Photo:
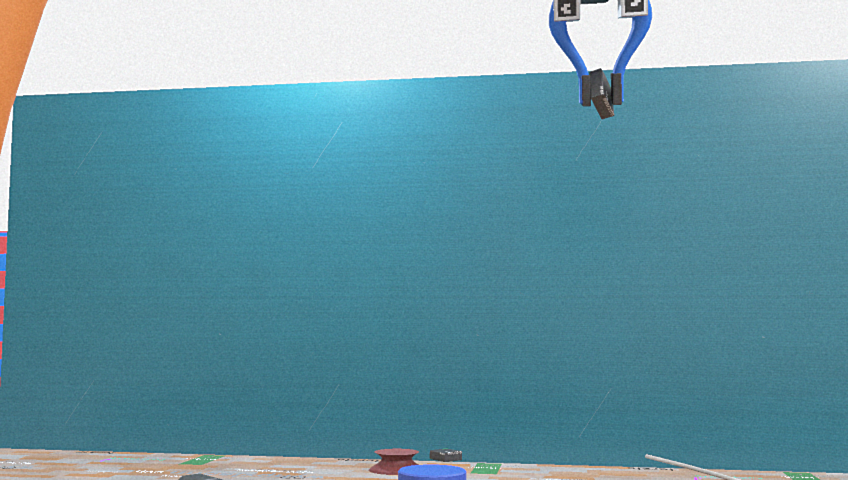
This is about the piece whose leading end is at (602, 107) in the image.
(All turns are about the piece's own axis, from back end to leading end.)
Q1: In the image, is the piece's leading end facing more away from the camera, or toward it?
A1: Toward

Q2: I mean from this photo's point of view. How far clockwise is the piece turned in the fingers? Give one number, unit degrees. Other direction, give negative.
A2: -20
